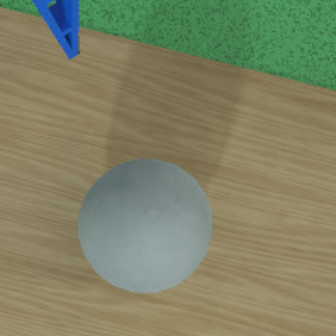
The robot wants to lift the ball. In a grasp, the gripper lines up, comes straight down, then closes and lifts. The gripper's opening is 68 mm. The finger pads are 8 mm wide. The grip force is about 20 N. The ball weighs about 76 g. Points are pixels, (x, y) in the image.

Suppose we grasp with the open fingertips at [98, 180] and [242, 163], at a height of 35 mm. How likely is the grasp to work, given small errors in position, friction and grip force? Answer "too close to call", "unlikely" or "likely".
unlikely
